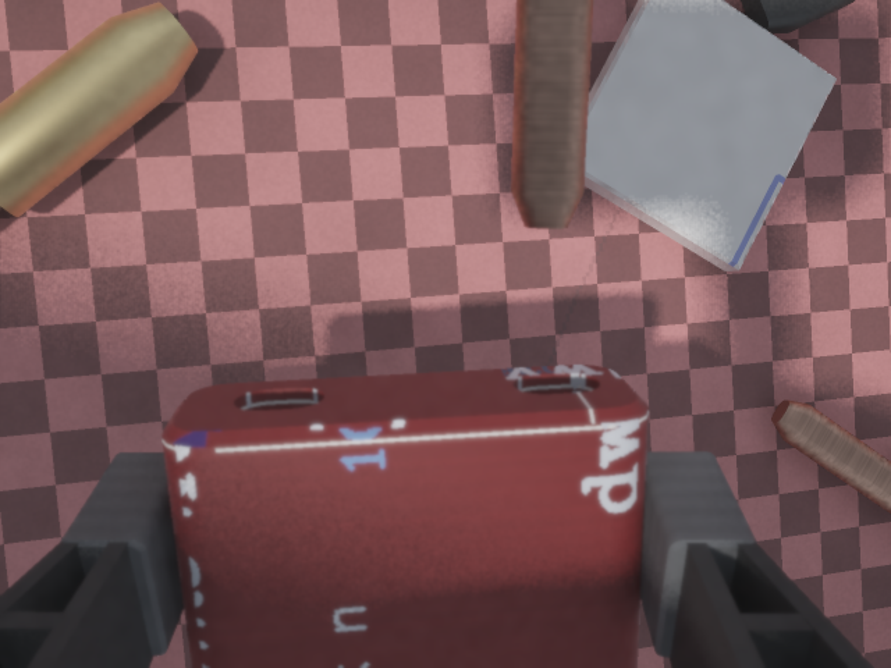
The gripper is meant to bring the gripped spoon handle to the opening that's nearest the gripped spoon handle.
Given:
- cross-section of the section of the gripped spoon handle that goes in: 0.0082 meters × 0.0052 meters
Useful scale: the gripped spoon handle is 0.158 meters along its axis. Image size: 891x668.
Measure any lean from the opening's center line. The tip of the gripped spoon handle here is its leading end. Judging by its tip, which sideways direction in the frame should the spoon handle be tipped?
Right

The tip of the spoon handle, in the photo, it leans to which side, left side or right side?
left

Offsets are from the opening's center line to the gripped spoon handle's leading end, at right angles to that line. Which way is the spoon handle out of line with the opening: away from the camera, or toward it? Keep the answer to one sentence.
It is out of line away from the camera.

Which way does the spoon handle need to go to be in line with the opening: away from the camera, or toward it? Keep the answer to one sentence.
It needs to go toward the camera.

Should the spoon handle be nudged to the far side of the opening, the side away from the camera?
No

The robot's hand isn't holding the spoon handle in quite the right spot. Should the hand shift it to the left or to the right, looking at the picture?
It should shift it to the right.
